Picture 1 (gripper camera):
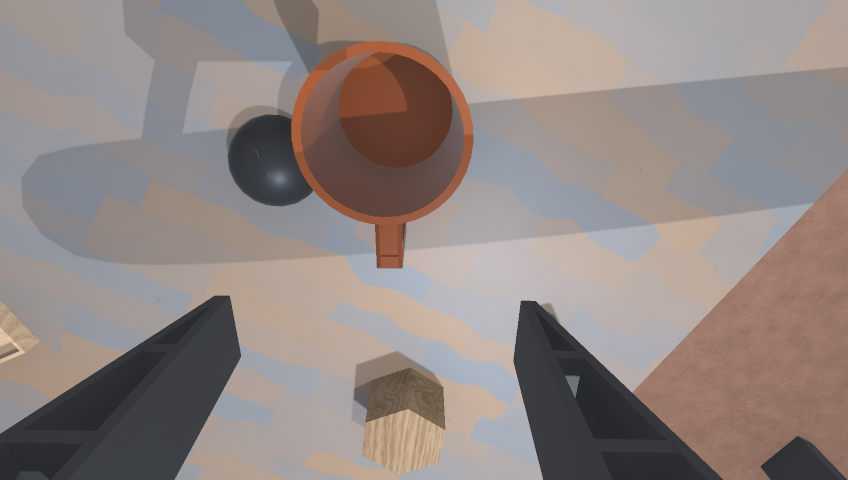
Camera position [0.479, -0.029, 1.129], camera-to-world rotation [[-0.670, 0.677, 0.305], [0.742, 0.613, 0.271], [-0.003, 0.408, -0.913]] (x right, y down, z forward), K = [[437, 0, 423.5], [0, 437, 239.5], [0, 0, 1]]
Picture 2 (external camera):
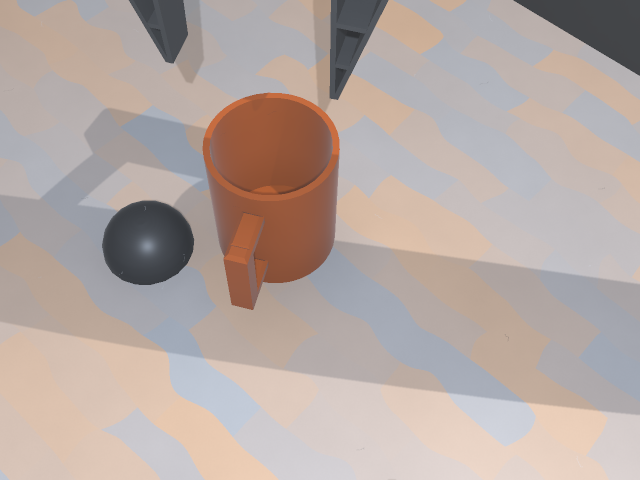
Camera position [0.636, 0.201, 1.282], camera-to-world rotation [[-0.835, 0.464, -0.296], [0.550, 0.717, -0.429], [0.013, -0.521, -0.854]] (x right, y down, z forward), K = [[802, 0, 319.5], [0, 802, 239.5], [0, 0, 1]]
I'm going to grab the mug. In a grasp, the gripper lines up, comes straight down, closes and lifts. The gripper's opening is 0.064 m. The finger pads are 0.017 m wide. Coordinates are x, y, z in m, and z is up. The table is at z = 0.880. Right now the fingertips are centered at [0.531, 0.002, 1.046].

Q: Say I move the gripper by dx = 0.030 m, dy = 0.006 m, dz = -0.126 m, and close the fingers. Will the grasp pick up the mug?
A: Yes

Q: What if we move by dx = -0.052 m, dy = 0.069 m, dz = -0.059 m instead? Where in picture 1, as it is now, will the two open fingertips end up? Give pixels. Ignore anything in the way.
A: [544, 247] and [723, 250]

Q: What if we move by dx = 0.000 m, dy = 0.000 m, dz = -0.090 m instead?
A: [321, 198] and [475, 201]

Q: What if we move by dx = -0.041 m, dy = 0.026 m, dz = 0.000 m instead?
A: [444, 276] and [741, 281]

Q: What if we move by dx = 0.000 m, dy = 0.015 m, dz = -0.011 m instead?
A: [302, 334] and [548, 338]
